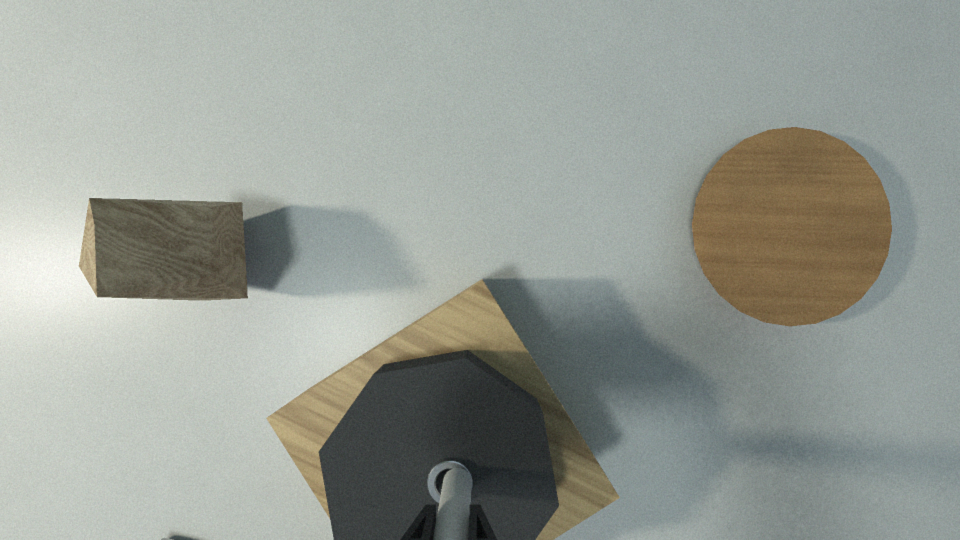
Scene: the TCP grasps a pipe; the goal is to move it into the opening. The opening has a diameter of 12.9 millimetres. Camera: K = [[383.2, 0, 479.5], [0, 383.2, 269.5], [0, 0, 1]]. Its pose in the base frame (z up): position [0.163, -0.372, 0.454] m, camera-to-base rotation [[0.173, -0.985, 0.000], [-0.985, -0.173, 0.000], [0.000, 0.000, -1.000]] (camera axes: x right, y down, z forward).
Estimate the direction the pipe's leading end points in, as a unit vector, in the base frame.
[0.00, 0.00, -1.00]
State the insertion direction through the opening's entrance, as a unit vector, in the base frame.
[0.00, 0.00, -1.00]
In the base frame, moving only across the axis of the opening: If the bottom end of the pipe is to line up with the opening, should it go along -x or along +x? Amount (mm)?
-x, 1.6 mm
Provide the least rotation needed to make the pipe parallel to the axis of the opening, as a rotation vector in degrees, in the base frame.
[0, 0, 0]
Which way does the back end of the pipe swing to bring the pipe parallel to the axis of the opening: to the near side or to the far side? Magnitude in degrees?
0 deg
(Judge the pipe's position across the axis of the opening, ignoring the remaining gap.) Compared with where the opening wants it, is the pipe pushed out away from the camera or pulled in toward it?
Pulled in
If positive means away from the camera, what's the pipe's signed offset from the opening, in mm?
-1.4 mm
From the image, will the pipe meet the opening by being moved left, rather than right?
Yes
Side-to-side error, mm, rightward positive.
3.3 mm
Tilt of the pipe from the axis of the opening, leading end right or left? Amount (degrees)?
0 deg
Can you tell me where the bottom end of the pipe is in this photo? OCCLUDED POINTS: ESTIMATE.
(457, 482)
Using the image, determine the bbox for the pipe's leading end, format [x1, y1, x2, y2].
[443, 467, 471, 496]
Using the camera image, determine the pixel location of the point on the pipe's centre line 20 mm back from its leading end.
(454, 510)
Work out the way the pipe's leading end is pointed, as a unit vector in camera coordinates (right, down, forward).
[0.00, 0.00, 1.00]
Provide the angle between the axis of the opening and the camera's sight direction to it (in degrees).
29 deg
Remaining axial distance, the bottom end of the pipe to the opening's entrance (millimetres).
0.2 mm
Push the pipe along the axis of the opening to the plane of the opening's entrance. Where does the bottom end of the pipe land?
(457, 481)
